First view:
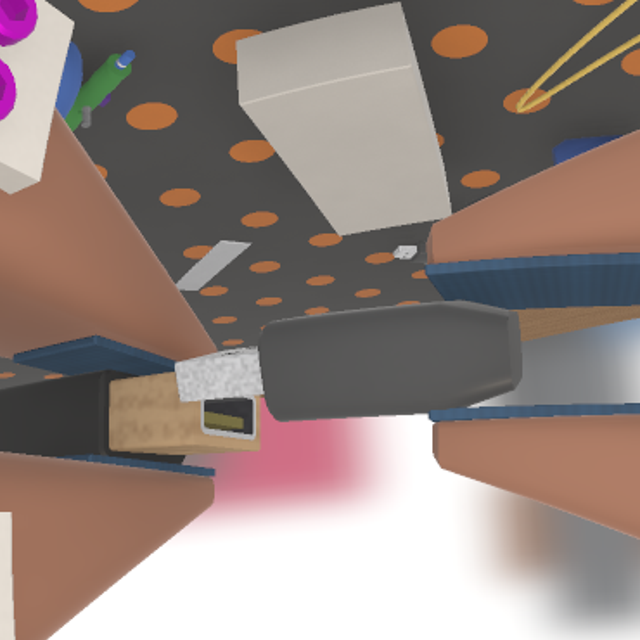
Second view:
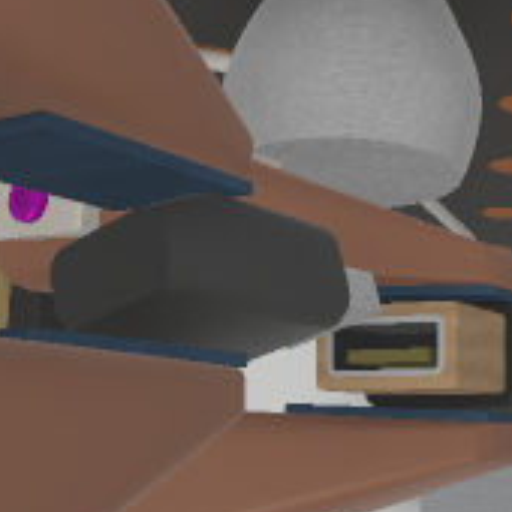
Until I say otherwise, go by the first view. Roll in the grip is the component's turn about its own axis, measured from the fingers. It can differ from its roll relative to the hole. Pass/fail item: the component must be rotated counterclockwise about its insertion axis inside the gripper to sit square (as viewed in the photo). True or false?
False
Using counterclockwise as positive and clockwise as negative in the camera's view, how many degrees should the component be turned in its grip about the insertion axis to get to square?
-17°
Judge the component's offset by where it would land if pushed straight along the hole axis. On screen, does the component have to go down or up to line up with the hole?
Down
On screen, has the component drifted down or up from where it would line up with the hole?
Up
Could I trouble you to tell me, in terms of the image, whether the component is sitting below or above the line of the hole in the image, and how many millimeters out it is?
Above, 5.0 mm
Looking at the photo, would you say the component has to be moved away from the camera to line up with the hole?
Yes
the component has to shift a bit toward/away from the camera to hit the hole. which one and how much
away, 5.7 mm
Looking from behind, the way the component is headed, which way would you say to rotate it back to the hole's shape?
Clockwise.
